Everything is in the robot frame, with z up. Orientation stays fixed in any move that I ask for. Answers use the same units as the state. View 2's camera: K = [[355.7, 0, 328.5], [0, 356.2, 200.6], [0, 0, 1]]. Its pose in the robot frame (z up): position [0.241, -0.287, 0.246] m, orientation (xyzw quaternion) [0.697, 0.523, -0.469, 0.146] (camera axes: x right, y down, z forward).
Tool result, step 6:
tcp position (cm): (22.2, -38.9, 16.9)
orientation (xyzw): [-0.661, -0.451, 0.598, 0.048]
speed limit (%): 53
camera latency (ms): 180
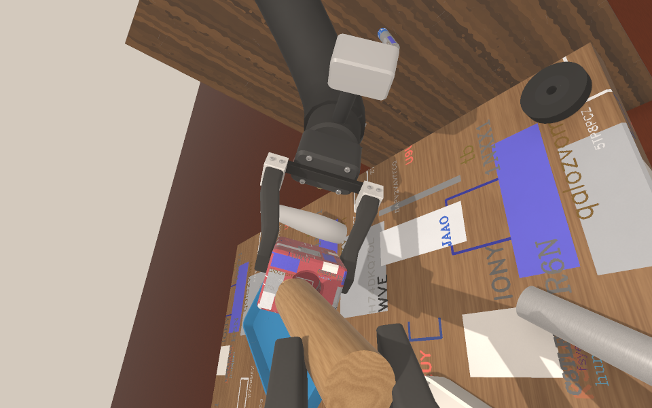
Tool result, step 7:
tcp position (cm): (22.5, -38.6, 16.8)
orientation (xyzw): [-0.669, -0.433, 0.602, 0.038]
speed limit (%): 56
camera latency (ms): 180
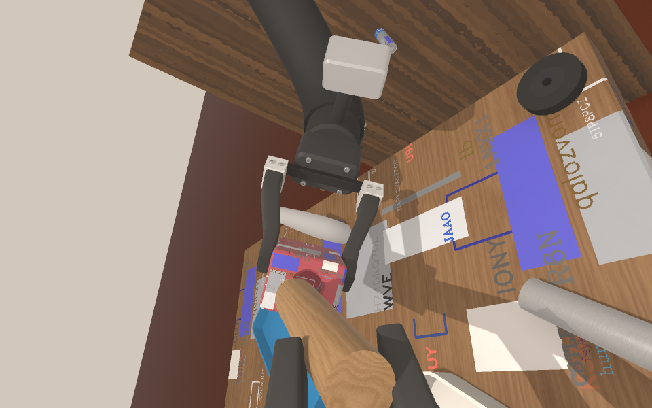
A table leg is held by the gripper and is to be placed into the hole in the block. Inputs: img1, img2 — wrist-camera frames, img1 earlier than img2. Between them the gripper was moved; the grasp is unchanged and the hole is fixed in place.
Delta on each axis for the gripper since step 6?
(0.3, 0.3, -0.1)
